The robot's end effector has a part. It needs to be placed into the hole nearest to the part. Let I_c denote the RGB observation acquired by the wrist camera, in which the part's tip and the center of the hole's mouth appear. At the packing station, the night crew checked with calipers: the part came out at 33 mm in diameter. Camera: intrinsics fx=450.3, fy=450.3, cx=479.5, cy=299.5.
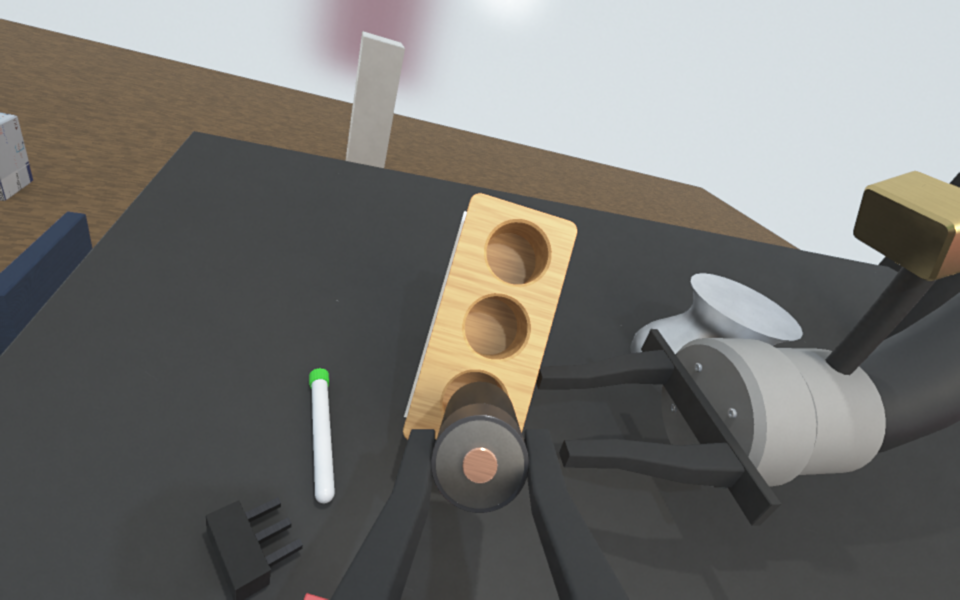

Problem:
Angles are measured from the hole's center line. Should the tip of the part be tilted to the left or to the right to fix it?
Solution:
The tip should be tilted to the left.
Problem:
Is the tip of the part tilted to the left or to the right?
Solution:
The tip is tilted to the right.
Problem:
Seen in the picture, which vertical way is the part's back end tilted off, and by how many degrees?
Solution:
Down, 2.5°
